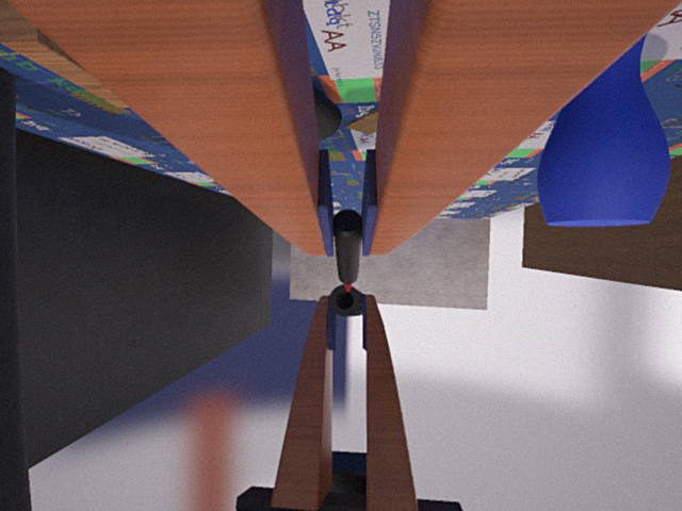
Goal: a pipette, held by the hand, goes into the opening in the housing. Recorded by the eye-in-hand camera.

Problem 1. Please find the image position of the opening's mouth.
(344, 300)

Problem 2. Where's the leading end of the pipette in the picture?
(348, 290)

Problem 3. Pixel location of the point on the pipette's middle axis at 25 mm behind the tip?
(348, 278)

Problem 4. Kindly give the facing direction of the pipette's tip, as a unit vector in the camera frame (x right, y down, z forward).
[0.02, 0.34, 0.94]

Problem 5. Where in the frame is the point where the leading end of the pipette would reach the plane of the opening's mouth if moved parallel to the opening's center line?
(351, 292)

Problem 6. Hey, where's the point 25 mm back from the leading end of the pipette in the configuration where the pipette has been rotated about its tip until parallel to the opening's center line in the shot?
(340, 286)

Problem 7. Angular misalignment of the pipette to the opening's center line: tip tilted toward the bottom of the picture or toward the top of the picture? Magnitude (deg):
9° down

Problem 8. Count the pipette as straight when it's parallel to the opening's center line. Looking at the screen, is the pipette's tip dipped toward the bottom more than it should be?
Yes

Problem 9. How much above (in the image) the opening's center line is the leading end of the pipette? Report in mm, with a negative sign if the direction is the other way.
5

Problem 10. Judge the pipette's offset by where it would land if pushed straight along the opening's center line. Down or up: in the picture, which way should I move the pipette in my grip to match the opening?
down
